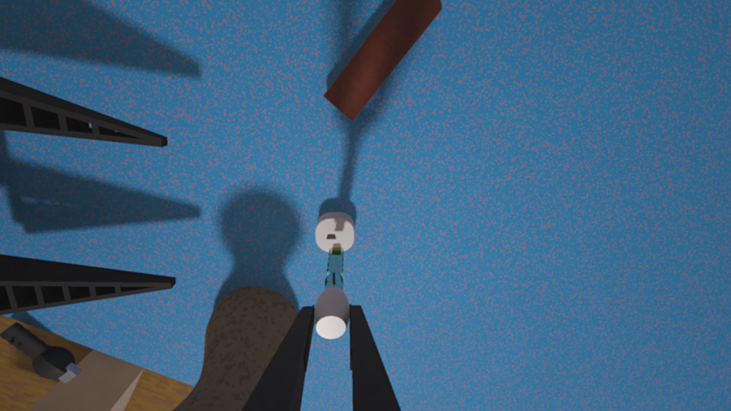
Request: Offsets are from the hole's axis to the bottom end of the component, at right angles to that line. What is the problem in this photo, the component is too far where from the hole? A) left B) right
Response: B
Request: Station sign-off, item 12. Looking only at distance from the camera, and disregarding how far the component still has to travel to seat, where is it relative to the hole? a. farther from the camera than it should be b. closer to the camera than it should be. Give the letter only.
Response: a
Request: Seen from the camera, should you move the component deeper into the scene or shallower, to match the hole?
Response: Shallower
